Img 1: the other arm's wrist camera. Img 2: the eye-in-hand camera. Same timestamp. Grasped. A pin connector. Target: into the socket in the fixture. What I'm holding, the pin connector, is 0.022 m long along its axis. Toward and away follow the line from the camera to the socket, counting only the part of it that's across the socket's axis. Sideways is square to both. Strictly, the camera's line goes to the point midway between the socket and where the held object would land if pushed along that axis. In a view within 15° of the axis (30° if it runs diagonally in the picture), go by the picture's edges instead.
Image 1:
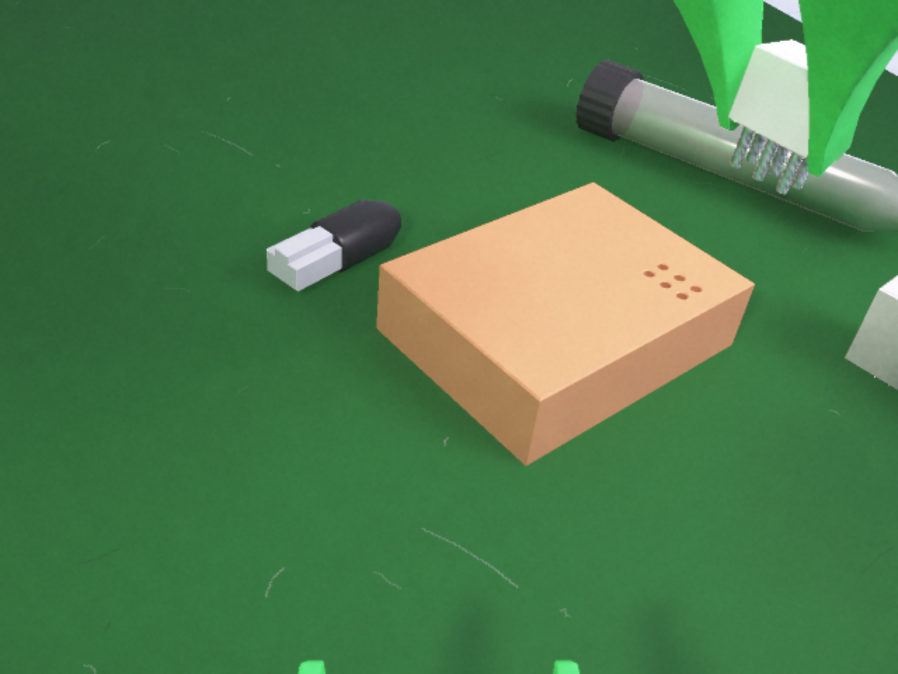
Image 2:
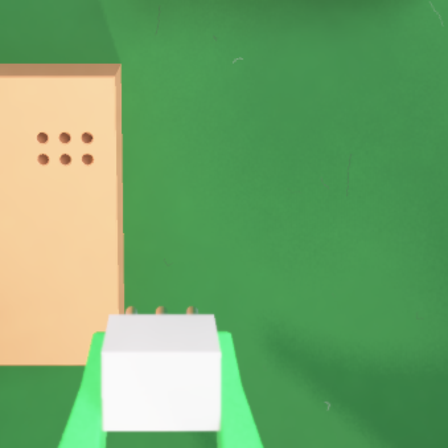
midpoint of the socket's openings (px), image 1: (672, 280)
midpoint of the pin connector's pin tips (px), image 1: (765, 175)
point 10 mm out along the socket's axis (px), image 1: (683, 245)
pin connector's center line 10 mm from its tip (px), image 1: (787, 124)
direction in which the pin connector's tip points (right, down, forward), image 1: [-0.18, 0.79, 0.58]
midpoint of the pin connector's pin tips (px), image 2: (161, 326)
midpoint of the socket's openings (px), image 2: (64, 149)
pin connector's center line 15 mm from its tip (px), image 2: (161, 369)
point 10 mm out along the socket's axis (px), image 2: (57, 161)
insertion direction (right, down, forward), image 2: [0.00, -0.19, 0.98]
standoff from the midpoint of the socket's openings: 45 mm
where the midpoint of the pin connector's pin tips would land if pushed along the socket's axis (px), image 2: (163, 224)
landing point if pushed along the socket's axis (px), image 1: (698, 363)
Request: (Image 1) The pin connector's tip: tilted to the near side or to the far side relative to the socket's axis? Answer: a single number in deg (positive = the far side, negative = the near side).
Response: -5
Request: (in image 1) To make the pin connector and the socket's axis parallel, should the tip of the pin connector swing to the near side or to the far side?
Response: far side
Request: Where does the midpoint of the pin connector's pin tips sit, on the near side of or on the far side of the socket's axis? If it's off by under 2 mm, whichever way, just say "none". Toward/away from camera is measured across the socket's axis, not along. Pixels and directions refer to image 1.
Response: near side
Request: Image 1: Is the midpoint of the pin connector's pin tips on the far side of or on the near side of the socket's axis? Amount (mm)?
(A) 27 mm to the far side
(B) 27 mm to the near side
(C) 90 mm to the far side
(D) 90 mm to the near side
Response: B
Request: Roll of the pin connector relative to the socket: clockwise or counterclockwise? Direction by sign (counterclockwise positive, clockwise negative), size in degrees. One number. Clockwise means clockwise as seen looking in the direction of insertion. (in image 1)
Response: 0
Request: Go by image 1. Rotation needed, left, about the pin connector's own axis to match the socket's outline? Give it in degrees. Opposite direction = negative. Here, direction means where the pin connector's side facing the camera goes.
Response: 0
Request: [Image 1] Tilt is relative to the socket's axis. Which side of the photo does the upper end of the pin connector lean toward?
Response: The right.
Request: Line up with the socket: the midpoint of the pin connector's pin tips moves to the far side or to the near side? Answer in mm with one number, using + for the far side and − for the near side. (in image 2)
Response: -12
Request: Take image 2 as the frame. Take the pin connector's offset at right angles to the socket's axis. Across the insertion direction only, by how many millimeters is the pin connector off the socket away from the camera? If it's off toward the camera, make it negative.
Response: +12 mm
